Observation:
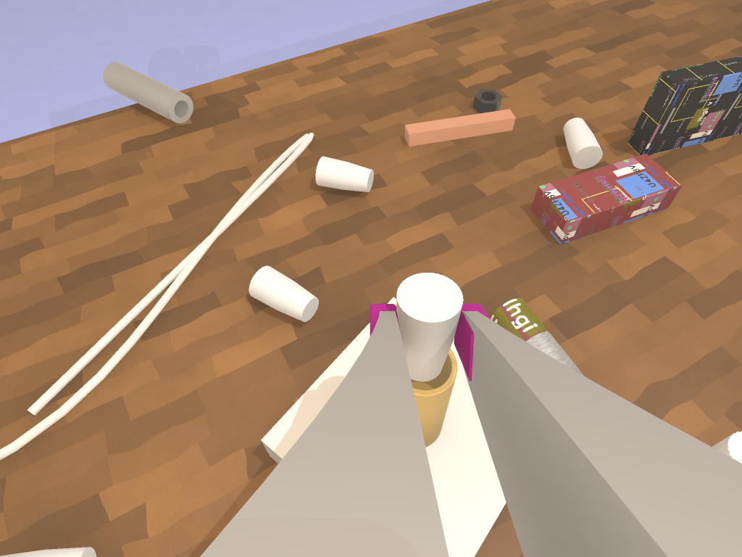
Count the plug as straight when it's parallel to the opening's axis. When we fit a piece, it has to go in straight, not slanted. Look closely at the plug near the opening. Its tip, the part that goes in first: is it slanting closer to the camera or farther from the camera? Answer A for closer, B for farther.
A
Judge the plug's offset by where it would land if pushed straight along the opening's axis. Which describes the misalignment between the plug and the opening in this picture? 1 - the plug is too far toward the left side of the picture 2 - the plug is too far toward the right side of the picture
1
